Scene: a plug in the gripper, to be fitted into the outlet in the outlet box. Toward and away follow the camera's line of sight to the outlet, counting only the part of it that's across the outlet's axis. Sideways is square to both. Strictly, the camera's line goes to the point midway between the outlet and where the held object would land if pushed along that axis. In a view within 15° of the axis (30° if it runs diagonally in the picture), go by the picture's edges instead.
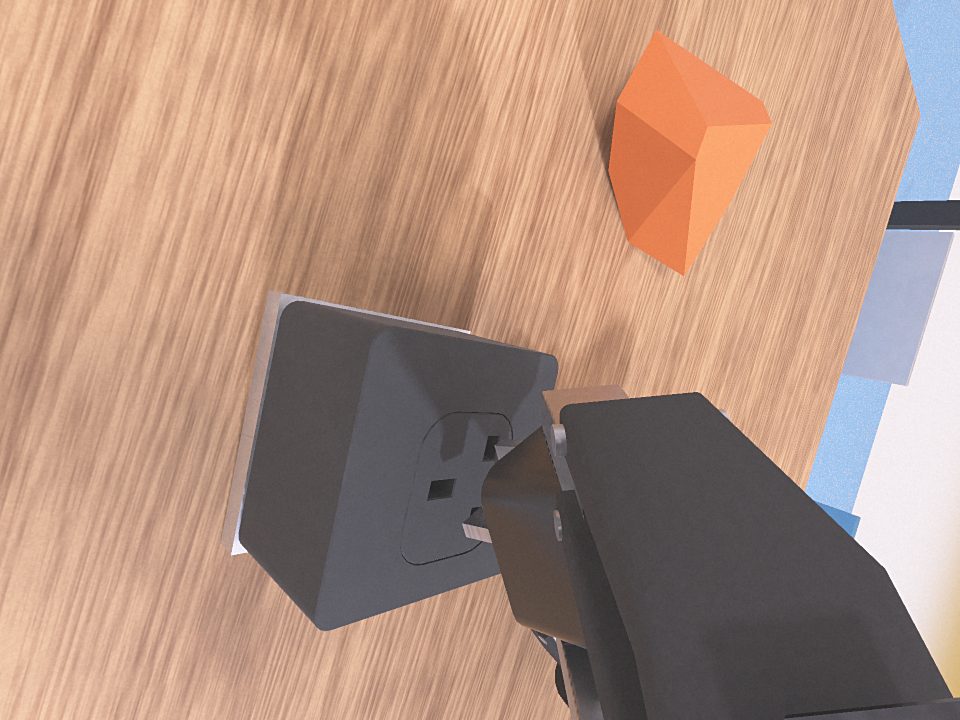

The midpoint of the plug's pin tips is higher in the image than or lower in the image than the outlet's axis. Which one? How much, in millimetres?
1 mm lower
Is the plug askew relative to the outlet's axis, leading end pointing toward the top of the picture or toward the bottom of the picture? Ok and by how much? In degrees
13.8° down
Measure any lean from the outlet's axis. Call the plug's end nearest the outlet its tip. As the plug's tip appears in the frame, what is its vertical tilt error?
Tip tilted down
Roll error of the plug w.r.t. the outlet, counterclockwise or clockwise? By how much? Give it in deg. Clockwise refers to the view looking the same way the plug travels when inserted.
25.0° counterclockwise
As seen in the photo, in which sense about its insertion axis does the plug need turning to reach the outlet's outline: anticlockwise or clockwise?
clockwise
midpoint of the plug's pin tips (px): (489, 505)
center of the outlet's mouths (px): (461, 486)
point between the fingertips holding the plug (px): (581, 509)
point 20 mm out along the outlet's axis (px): (515, 515)
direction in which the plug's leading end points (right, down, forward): [-0.75, 0.05, 0.66]
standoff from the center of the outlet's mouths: 11 mm
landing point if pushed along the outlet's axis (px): (461, 490)
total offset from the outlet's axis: 1 mm
